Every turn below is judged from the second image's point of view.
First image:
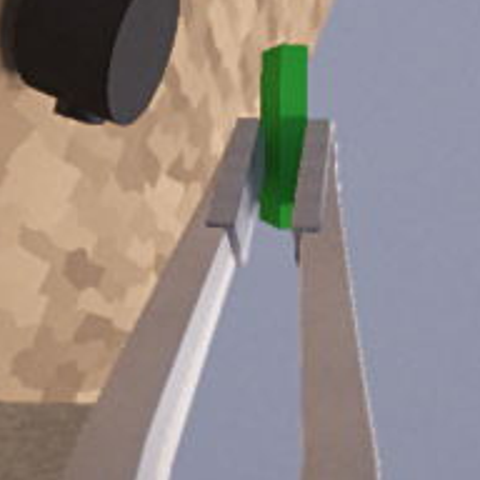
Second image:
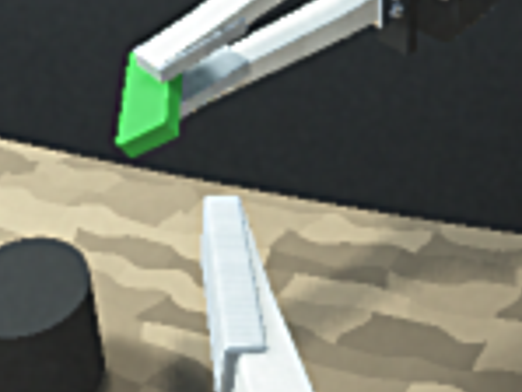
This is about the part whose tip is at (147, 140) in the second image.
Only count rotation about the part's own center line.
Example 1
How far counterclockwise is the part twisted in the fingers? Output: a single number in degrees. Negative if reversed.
27
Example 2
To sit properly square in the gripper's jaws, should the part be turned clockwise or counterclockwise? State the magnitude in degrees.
clockwise, 27 degrees
